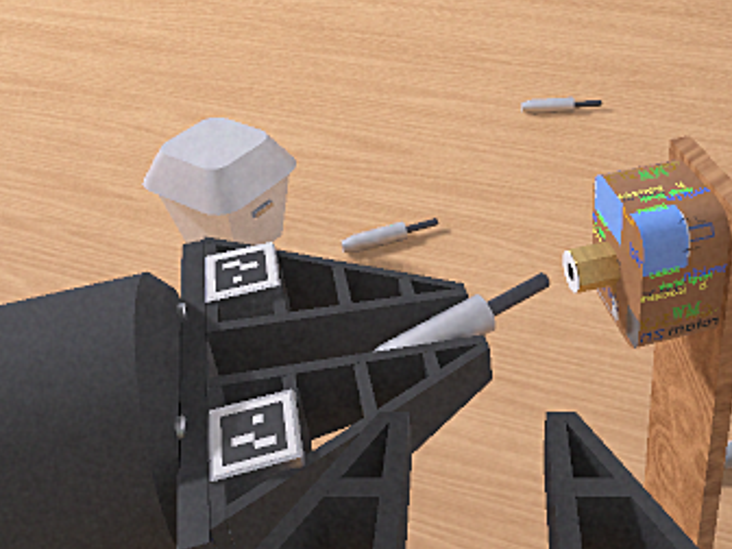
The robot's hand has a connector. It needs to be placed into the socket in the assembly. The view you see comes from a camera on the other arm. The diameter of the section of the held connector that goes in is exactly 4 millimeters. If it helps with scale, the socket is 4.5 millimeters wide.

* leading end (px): [546, 278]
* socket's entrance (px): [570, 271]
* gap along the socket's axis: 4.7 mm
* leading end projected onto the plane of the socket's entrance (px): [564, 274]
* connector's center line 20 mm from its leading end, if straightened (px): [467, 296]

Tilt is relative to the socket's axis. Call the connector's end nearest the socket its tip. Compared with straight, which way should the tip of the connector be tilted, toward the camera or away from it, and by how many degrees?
Toward the camera, 8.8°

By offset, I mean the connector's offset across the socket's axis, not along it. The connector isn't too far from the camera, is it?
Yes, it is.

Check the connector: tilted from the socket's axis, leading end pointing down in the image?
no

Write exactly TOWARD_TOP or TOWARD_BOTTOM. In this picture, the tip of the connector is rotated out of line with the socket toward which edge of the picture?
TOWARD_TOP
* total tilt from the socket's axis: 16.9°
